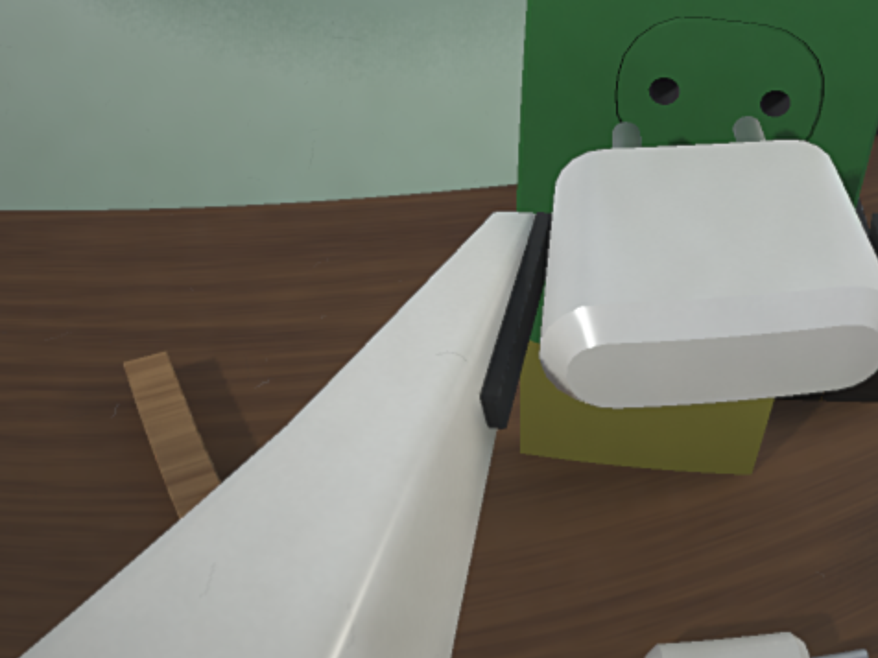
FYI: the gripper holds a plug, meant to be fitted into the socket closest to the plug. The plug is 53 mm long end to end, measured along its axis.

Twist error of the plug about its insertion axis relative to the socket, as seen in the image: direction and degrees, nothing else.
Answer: counterclockwise 8°

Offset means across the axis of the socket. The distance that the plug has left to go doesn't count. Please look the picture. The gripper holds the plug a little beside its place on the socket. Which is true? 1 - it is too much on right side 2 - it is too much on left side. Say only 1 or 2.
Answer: 2

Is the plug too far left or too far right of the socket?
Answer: left

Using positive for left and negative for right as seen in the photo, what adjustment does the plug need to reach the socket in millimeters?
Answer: -5.7 mm

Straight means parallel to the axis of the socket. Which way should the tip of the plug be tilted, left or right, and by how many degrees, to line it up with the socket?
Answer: Right, 5 degrees

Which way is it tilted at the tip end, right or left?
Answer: left
